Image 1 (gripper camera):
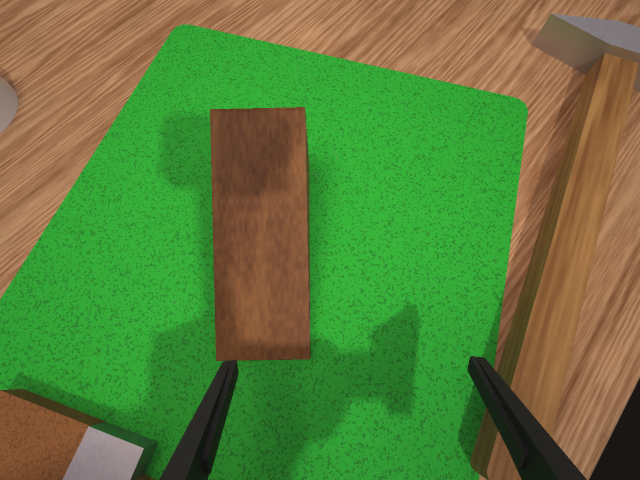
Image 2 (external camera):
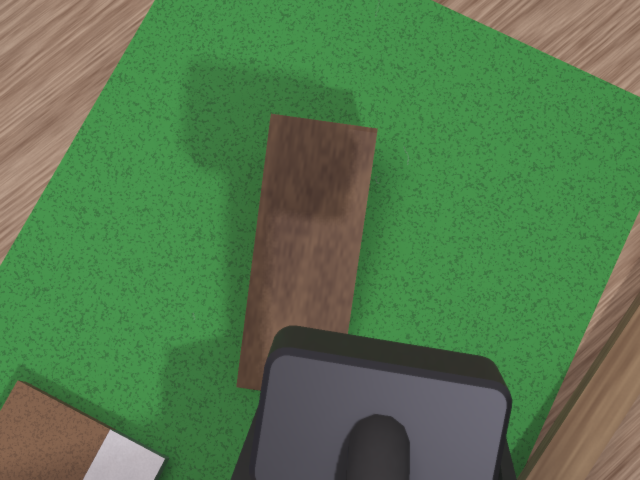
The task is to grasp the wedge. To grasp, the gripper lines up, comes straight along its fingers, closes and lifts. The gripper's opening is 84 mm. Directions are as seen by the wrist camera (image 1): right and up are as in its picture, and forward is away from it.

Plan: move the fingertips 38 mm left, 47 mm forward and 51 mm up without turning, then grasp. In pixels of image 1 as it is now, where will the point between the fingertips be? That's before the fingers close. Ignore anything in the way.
(268, 229)

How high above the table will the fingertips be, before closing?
14 mm

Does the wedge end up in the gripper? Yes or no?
Yes

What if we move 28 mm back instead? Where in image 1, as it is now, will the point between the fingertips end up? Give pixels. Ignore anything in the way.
(362, 400)

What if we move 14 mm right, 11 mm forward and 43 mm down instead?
(384, 463)

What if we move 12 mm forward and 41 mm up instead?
(349, 250)
